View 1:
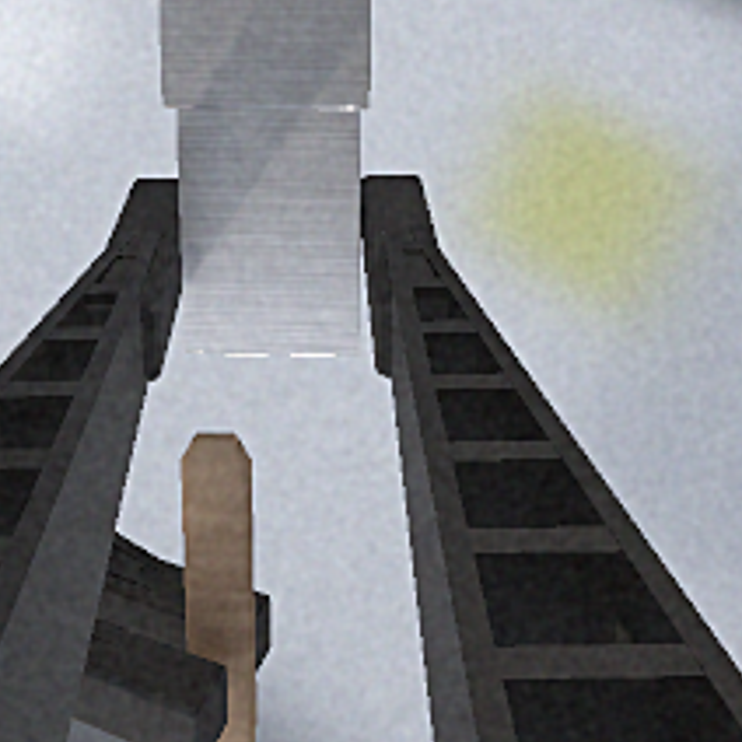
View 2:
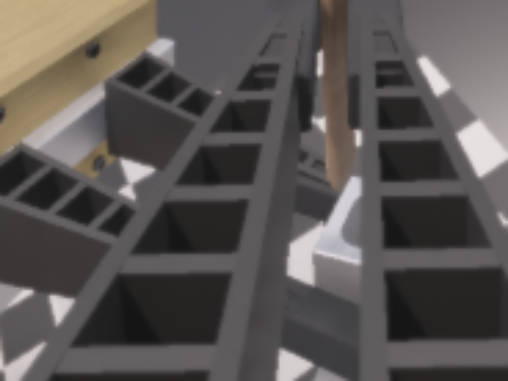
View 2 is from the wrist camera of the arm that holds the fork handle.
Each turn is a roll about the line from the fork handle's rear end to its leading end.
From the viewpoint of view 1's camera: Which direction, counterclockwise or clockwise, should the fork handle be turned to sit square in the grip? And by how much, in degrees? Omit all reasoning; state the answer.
Clockwise, 20.0°
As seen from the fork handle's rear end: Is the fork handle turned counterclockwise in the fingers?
No
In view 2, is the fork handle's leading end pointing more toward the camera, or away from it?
Away
